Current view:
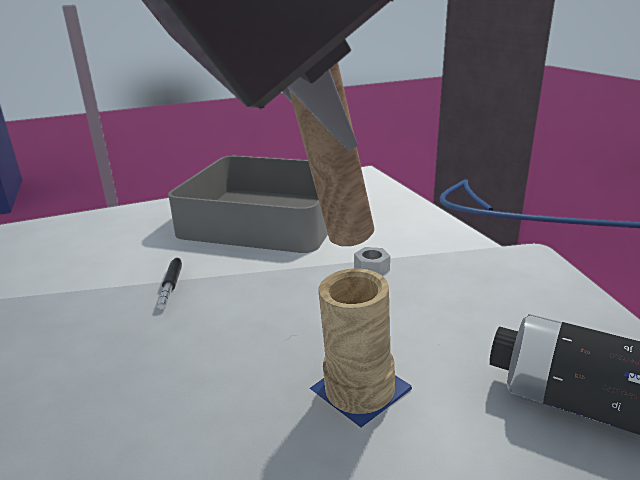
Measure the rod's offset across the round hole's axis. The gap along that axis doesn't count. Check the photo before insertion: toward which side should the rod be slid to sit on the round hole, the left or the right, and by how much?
The left, 1.2 mm

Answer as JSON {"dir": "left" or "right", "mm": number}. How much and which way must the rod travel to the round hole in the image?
{"dir": "left", "mm": 1.2}

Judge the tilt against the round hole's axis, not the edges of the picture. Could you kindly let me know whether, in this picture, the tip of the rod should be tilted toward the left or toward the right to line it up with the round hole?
The tip should be tilted toward the left.

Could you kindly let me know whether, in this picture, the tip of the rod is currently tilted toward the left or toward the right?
The tip is tilted toward the right.
